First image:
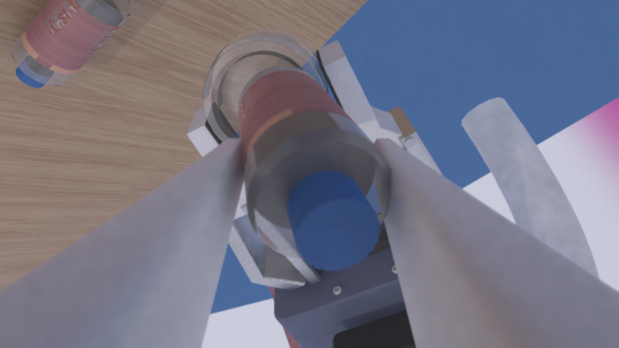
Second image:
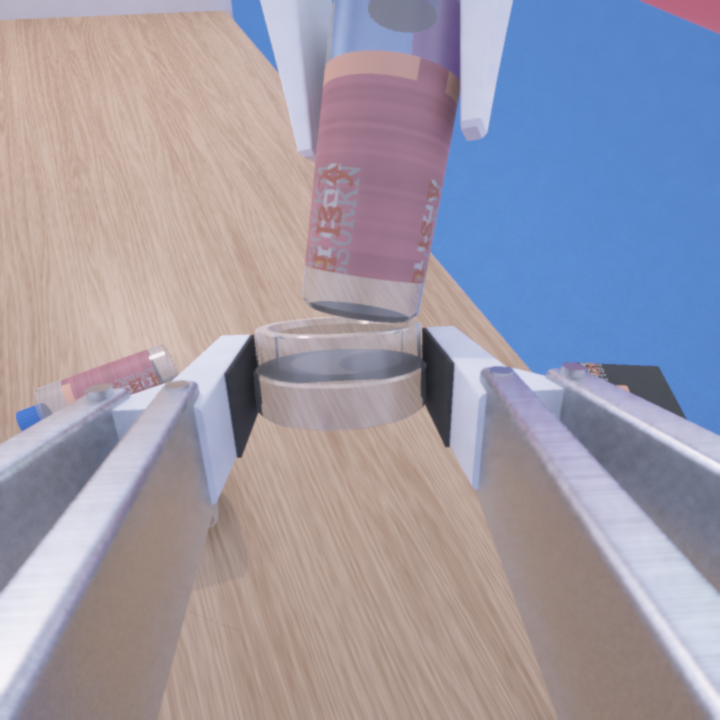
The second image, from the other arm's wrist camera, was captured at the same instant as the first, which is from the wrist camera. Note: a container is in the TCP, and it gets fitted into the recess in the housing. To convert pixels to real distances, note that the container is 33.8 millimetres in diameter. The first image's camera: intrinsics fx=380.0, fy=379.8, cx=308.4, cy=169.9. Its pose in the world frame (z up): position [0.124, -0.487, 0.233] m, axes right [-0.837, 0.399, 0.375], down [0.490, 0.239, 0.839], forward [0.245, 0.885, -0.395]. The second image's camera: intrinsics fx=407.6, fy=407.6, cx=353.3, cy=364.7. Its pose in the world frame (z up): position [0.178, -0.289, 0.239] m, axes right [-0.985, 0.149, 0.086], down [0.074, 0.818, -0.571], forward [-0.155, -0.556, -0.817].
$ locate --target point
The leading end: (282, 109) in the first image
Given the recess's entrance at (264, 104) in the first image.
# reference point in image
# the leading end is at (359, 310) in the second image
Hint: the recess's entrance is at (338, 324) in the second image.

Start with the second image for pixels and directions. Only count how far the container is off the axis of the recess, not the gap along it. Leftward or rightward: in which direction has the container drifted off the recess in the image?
Rightward
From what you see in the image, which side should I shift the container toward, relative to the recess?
The left
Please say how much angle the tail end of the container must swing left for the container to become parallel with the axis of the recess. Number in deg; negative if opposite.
10
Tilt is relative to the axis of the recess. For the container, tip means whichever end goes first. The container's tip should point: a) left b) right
b
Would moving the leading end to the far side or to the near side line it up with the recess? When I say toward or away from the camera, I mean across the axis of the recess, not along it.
far side
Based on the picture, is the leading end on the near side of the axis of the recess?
yes
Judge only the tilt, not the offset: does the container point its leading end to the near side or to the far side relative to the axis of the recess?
far side
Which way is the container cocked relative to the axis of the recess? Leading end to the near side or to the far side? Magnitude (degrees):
4° to the far side
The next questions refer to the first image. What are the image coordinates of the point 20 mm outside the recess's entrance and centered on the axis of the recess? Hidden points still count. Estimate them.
(258, 121)
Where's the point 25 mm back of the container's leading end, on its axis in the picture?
(291, 131)
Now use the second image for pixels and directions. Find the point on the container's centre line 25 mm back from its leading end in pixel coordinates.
(372, 220)
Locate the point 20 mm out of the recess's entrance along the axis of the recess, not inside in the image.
(334, 255)
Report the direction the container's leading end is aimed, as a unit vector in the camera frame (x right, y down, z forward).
[-0.14, 0.95, 0.28]
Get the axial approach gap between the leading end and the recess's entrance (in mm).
4.0
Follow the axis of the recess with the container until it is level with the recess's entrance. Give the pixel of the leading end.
(359, 324)
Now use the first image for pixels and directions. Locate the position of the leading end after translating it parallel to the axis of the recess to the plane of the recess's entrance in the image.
(282, 105)
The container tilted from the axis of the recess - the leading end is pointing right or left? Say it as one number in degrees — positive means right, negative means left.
-10
